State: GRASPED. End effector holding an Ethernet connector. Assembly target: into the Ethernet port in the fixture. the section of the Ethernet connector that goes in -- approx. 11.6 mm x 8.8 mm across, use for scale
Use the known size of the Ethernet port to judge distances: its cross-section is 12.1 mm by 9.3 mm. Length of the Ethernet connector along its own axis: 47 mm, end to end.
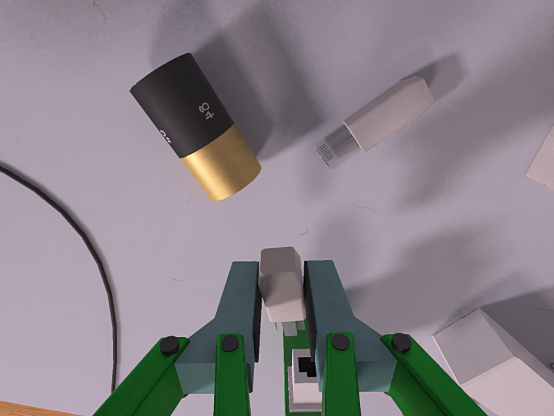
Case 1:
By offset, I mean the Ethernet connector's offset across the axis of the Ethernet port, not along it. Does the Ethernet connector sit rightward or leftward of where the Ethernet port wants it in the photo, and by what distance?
Leftward, 9.8 mm
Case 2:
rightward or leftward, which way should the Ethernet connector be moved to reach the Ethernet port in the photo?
rightward
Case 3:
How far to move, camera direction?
3.7 mm toward the camera.
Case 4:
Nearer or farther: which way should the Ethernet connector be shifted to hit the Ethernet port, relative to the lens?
Nearer
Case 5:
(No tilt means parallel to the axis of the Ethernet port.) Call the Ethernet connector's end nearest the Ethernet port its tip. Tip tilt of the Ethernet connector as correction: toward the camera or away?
As correction, the tip should be tilted 18.5° toward the camera.
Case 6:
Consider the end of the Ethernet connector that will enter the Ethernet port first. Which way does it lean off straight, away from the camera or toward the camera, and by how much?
Away from the camera, 18.5°
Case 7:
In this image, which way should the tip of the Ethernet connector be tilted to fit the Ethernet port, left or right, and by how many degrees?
Left, 3.9 degrees
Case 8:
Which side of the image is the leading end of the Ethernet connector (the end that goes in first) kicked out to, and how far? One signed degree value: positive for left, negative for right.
-3.9°
